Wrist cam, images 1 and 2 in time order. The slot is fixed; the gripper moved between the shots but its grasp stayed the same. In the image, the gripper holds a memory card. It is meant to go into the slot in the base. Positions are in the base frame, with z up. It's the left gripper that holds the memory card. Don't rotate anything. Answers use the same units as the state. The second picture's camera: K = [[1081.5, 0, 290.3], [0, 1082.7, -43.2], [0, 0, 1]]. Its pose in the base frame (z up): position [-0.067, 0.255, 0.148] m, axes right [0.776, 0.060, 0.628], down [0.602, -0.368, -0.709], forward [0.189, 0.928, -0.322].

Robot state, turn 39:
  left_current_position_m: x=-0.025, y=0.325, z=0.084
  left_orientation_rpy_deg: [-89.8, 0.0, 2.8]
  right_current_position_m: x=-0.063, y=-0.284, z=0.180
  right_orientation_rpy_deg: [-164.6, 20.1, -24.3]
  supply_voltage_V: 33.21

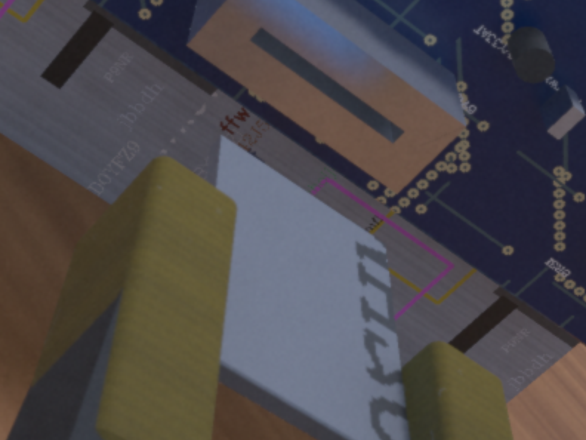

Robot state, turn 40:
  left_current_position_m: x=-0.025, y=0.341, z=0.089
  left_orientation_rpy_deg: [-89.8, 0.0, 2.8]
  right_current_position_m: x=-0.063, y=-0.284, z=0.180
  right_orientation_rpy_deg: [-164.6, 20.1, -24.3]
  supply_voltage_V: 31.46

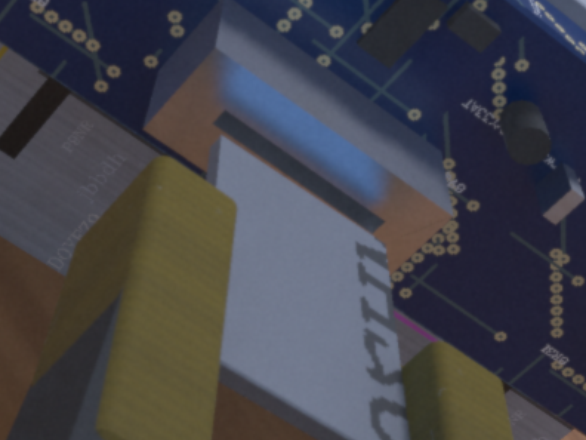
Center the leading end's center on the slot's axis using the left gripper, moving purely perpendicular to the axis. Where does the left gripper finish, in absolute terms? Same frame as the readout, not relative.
x=-0.025, y=0.341, z=0.089
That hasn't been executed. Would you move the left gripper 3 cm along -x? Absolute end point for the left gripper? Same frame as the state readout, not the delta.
x=-0.055, y=0.341, z=0.089
